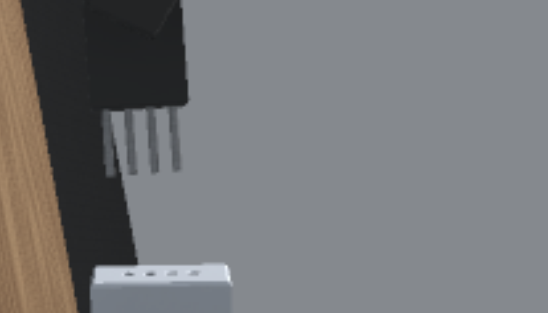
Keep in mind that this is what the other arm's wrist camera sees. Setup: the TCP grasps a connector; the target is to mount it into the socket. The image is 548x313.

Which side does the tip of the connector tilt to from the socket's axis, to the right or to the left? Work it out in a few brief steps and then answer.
Tip at (144, 173)
10 mm back along its center line: (137, 86)
If it were straight, that would be at (142, 86)
The difference has a component of 4.5 px to the left
At about 8.83 px/mm, that's 4.5 / 8.83 = 0.5 mm
Its rear end leans asin(0.5 / 10) = 3° that way, so its tip points to the right
Answer: right
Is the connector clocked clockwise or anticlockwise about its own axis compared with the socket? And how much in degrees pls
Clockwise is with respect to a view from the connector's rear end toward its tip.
anticlockwise, 3°
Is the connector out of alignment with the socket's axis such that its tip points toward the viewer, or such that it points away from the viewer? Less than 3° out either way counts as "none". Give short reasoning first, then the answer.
If it were straight, the connector would be seen about 79° from end-on
It's seen about 94° from end-on
Its rear end leans 94 - 79 = 15° away from the viewer, so its tip points toward the viewer
Answer: toward
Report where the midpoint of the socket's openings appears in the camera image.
(160, 273)
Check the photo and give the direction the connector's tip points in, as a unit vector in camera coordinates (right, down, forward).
[0.07, 1.00, -0.06]
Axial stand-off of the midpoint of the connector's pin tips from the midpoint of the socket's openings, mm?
12.0 mm
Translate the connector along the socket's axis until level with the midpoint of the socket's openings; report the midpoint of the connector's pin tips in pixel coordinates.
(146, 275)
